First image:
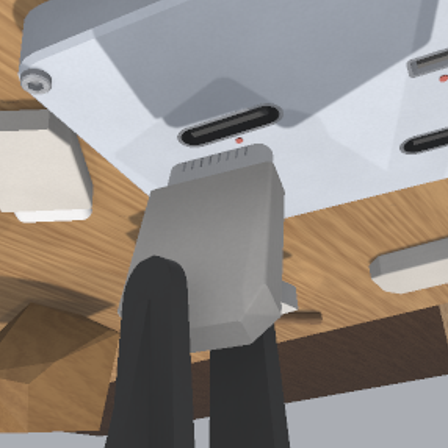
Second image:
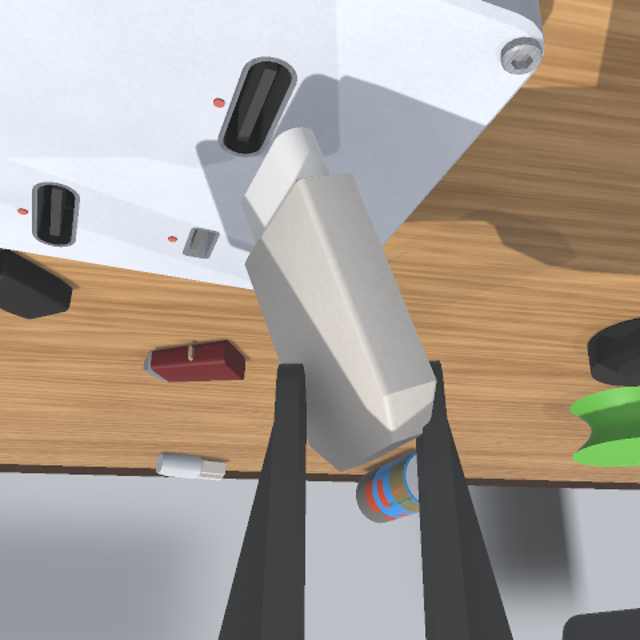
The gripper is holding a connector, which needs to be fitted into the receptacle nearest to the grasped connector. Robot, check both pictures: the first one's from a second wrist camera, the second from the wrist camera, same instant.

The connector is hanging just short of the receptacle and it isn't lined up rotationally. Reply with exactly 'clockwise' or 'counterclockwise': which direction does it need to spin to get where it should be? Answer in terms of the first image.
counterclockwise

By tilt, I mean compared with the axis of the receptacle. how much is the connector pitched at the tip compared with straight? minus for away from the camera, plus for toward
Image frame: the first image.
-21°

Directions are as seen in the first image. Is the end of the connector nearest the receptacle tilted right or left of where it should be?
right

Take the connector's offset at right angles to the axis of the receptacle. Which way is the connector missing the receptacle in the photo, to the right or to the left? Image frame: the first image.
It's missing it to the left.

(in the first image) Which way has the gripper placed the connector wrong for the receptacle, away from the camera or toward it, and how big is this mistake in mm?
Toward the camera, 2.8 mm.

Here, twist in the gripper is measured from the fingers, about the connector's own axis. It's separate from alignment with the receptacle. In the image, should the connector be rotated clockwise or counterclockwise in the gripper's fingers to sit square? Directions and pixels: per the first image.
counterclockwise

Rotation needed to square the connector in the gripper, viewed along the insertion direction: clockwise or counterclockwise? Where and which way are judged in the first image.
Counterclockwise

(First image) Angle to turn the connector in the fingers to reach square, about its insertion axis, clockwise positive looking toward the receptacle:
-27°
